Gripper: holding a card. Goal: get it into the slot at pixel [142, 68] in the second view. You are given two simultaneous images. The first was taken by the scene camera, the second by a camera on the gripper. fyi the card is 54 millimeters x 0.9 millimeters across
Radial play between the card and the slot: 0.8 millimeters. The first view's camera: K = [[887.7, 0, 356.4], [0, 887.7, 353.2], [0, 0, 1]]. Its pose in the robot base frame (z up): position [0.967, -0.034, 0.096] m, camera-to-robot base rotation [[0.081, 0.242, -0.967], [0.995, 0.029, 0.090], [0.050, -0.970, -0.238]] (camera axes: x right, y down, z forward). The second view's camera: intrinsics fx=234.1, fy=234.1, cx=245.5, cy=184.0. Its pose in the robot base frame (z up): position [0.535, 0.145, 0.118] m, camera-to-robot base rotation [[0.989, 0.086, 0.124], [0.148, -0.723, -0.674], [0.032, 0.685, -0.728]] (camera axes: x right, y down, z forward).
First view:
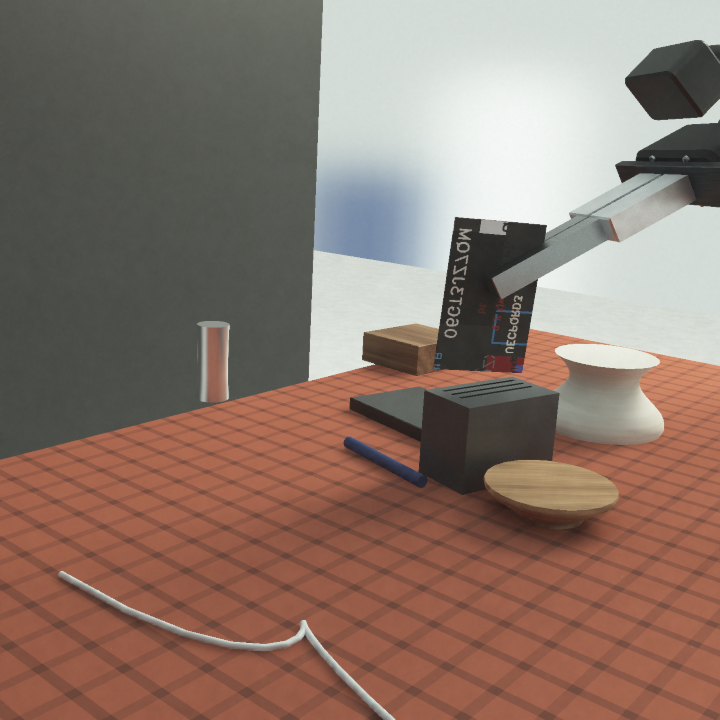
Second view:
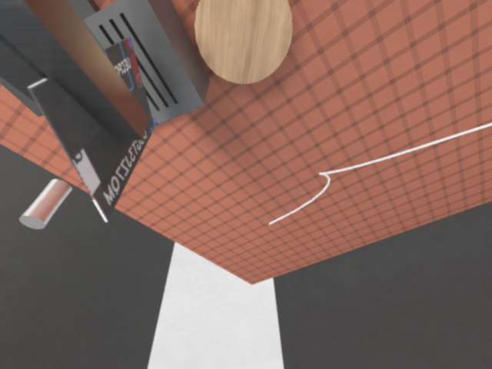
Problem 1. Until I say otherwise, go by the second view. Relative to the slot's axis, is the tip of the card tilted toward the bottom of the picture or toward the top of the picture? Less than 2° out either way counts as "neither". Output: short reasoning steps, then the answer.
Tip at (143, 87)
50 mm back along its center line: (114, 123)
If it were straight, that would be at (112, 128)
The difference has a component of 6.1 px toward the top of the picture
At about 2.12 px/mm, that's 6.1 / 2.12 = 2.9 mm
Its rear end leans asin(2.9 / 50) = 3° that way, so its tip points toward the bottom of the picture
Answer: Down
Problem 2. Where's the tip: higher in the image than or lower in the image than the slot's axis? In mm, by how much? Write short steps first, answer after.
Tip at (143, 87), slot at (142, 68)
Gap along the axis ≈ 11.1 mm
Pushed straight in, it lands at (148, 81)
Its miss has a component of 13.0 px toward the bottom of the picture
Scale that way ≈ 1.69 px/mm
Offset = 13.0 / 1.69 = 7.7 mm
Answer: 7.7 mm lower
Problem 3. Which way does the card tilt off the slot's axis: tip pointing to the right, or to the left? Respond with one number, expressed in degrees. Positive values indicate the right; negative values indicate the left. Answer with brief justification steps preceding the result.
Tip at (143, 87)
50 mm back along its center line: (114, 123)
If it were straight, that would be at (112, 128)
The difference has a component of 3.8 px to the right
At about 2.19 px/mm, that's 3.8 / 2.19 = 1.7 mm
Its rear end leans asin(1.7 / 50) = 2° that way, so its tip points to the left
Answer: -2
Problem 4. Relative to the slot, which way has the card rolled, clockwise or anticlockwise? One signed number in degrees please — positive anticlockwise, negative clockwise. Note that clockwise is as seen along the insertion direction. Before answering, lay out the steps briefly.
Across its tip, its midline runs from (130, 39) to (154, 125)
Matched to the slot, that would run from (114, 43) to (167, 123)
So it's rolled about 21° clockwise
Answer: -21
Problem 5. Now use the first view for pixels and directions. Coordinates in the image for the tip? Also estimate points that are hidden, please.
(478, 371)
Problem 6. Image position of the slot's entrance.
(488, 388)
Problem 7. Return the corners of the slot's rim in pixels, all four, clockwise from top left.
(450, 393), (521, 382), (524, 383), (452, 395)
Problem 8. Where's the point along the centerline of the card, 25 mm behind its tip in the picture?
(484, 328)
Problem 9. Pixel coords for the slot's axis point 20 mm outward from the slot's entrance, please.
(491, 355)
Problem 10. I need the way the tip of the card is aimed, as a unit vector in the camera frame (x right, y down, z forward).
[-0.11, 0.96, 0.26]
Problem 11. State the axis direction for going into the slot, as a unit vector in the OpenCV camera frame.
[-0.05, 0.97, 0.24]
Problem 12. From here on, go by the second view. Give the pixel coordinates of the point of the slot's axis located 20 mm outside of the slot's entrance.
(132, 80)
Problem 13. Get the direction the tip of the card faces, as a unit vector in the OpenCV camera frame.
[-0.07, -0.64, 0.76]
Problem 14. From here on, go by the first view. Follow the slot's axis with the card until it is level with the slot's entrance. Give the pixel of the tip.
(476, 389)
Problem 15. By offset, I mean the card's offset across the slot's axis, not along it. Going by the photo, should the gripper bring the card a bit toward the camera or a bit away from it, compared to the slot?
A bit away from the camera, 4.3 mm.
